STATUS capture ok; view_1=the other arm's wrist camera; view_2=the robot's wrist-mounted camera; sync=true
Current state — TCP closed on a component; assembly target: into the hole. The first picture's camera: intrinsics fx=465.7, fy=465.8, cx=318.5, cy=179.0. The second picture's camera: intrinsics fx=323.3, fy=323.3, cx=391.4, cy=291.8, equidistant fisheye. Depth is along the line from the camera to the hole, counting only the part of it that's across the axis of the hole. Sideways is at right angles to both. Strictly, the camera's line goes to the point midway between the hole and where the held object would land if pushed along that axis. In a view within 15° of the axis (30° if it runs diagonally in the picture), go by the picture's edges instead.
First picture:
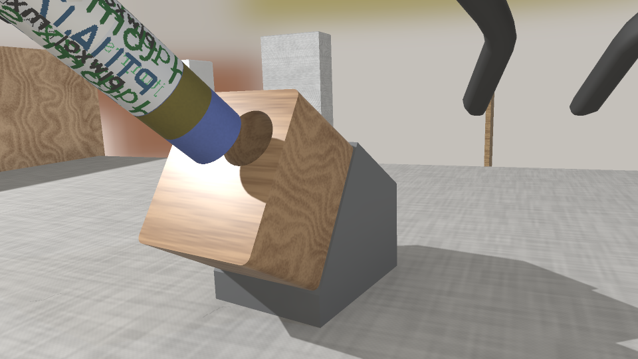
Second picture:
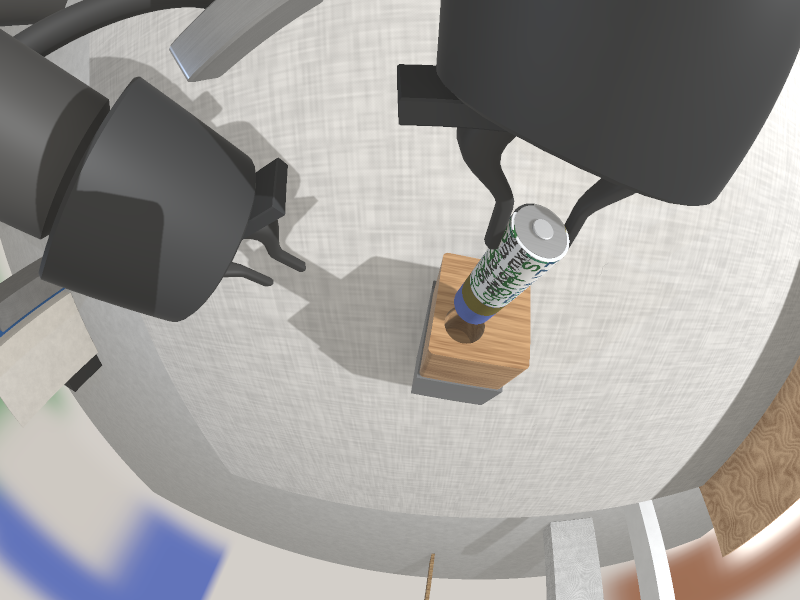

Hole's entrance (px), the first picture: (247, 137)
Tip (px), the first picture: (216, 137)
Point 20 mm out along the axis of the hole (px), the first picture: (209, 110)
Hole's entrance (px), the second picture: (464, 324)
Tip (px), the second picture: (474, 304)
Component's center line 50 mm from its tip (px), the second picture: (516, 259)
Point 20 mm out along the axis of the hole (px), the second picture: (474, 306)
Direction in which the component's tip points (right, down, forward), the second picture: [-0.08, 0.35, 0.93]
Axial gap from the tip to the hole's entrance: 12.2 mm
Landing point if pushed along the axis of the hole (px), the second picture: (468, 314)
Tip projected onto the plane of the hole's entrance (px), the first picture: (239, 152)

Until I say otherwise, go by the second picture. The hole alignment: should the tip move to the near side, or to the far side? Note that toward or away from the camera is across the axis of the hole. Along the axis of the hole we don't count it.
Near side

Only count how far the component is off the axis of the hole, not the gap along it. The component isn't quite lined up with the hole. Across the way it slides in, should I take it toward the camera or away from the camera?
toward

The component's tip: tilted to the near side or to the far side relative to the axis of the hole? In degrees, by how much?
Far side, 6°

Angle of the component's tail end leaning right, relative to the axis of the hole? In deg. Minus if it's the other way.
7

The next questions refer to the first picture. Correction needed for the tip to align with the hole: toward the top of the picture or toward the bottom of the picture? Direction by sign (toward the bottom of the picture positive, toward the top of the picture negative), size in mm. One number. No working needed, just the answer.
-5.9

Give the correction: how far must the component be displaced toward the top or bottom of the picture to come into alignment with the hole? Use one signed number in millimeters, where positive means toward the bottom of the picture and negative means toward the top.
-5.9 mm
